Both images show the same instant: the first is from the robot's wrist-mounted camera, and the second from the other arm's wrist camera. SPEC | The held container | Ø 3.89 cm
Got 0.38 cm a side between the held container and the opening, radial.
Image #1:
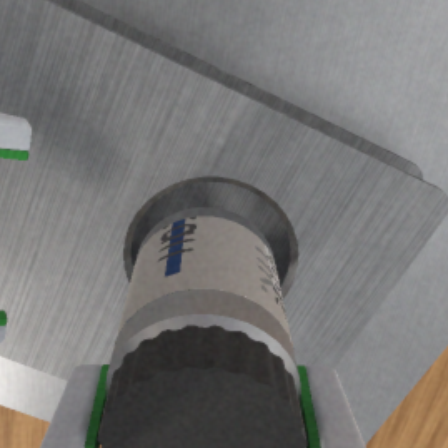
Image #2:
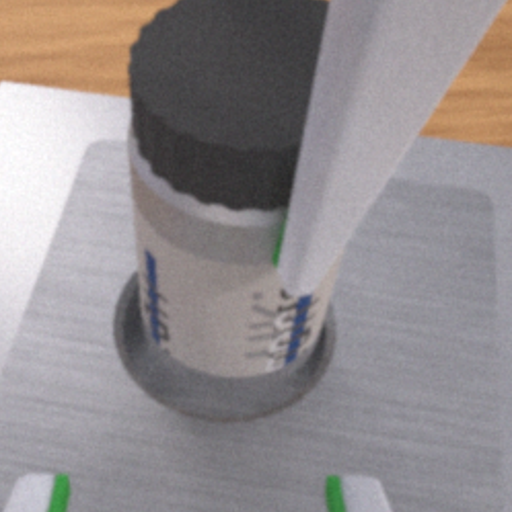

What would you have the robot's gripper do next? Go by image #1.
It's lined up and straight, so guide it straight in.
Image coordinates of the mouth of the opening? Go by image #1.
[210, 260]
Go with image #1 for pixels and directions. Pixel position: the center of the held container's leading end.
[205, 268]
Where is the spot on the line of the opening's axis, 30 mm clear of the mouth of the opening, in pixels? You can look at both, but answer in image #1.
[210, 318]
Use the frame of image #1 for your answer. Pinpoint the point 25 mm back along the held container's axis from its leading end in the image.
[204, 316]
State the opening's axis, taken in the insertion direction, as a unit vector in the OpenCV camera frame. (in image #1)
[0.04, -0.46, 0.89]
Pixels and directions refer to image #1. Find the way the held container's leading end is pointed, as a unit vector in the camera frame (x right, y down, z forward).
[0.04, -0.46, 0.89]
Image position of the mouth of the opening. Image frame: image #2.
[224, 321]
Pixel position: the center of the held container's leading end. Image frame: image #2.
[230, 318]
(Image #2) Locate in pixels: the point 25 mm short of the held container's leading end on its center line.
[237, 247]
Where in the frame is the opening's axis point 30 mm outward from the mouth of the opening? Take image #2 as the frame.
[231, 236]
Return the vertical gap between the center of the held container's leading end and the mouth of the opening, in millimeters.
3
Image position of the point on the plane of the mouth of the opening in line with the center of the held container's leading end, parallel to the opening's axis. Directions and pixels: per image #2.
[229, 326]
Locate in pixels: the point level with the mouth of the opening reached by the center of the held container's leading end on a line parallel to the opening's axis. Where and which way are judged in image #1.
[205, 263]
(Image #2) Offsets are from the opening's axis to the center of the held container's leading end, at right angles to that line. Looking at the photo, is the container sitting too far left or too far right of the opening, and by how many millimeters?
Too far right, 1 mm
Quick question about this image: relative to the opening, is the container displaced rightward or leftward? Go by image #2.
It's displaced rightward.
